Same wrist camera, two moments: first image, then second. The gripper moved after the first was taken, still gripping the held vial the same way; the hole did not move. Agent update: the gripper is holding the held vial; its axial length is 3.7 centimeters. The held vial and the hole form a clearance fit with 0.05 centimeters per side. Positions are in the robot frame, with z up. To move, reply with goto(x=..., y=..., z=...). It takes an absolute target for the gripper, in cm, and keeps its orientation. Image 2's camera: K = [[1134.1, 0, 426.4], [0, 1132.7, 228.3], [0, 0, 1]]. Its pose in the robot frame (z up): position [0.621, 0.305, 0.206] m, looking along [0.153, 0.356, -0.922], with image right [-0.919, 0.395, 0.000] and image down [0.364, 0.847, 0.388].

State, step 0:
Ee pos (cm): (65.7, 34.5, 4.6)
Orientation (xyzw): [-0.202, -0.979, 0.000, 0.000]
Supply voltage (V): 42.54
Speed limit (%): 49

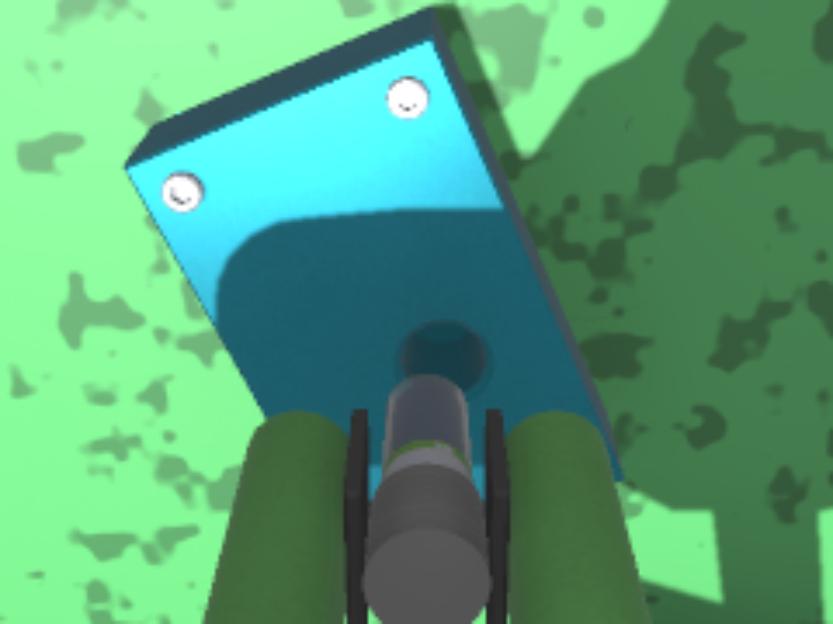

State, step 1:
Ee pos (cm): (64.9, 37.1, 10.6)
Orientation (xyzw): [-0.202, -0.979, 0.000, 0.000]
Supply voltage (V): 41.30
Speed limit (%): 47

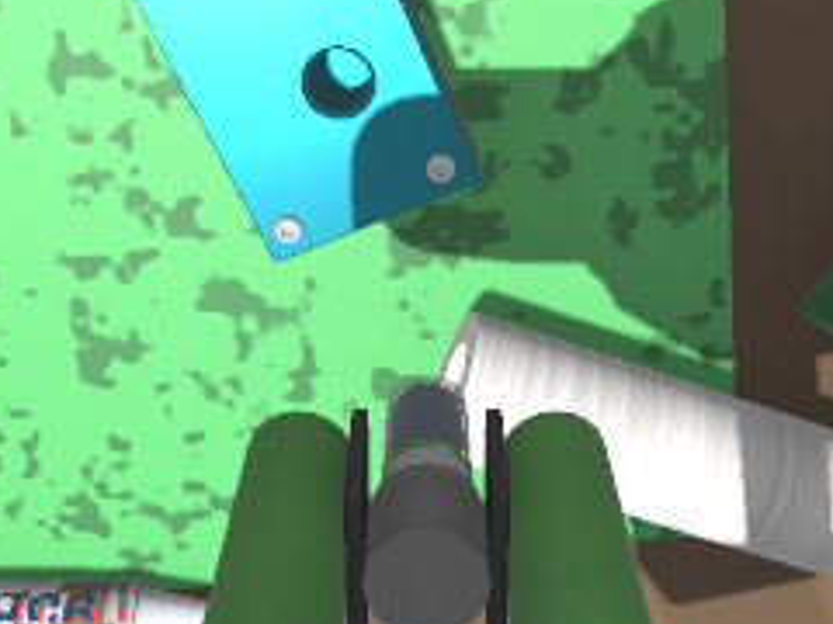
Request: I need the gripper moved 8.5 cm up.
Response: goto(x=64.9, y=37.1, z=19.1)
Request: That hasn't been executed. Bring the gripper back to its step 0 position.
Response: goto(x=65.7, y=34.5, z=4.6)
